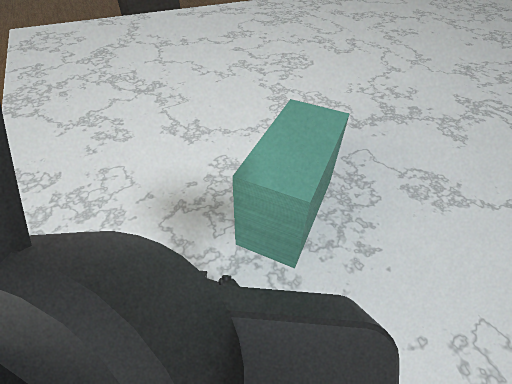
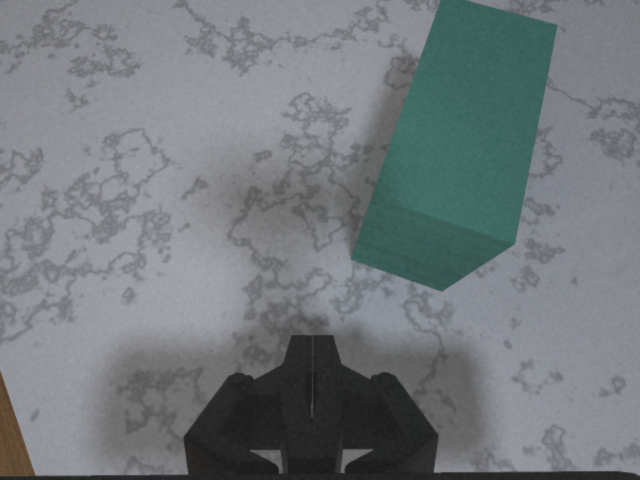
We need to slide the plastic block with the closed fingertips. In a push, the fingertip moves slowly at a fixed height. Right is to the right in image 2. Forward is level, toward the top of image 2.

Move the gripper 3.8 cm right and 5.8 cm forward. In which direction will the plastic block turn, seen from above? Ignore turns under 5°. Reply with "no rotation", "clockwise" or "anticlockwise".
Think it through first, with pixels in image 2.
The push goes from (312, 358) to (403, 215).
In image 2, it goes mostly up.
The center of mass is at (442, 155). Projected to the push's height, it's at (434, 169).
The push's line passes through the center of mass.
Pushing up, through the center of mass, slides it with almost no turn.
Answer: no rotation

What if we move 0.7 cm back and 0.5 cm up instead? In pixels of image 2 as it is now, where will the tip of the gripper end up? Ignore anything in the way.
(312, 378)

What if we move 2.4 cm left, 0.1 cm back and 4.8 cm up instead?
(215, 353)

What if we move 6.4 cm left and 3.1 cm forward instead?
(149, 276)
